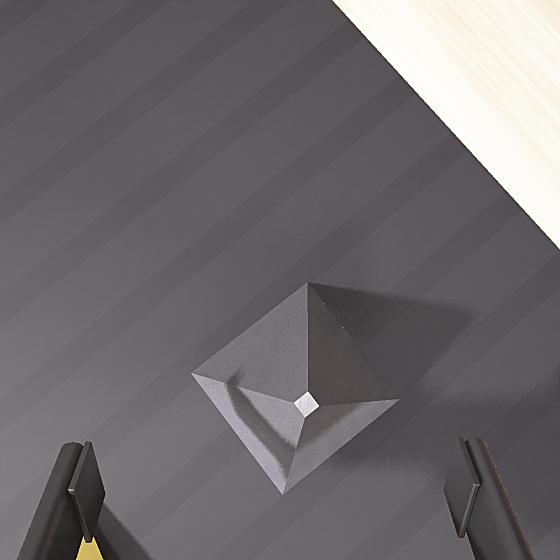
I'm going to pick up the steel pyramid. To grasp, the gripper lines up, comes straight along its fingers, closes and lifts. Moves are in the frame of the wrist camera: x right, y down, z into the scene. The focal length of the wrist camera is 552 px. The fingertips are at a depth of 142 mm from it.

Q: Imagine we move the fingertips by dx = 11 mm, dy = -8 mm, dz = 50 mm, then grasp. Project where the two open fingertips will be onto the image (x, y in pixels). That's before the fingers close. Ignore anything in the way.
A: (179, 394) and (438, 391)

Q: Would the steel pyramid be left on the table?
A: Yes
